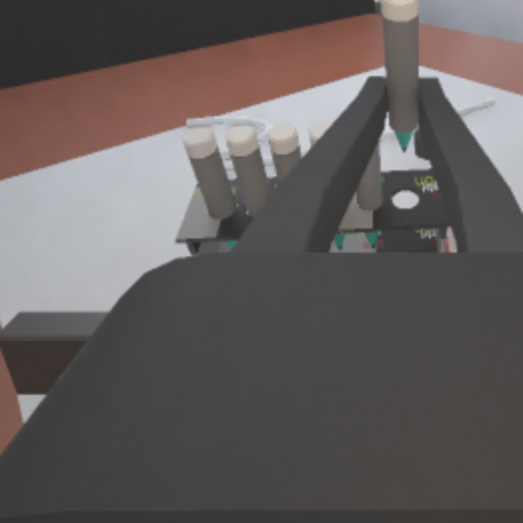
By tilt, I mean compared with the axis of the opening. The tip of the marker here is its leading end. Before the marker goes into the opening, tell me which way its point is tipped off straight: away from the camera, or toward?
Away
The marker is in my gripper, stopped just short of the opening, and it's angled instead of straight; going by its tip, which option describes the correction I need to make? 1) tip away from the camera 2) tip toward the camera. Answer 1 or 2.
2
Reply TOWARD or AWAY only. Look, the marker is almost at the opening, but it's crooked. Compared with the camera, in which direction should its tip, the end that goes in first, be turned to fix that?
TOWARD
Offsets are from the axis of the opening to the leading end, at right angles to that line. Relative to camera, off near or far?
Near
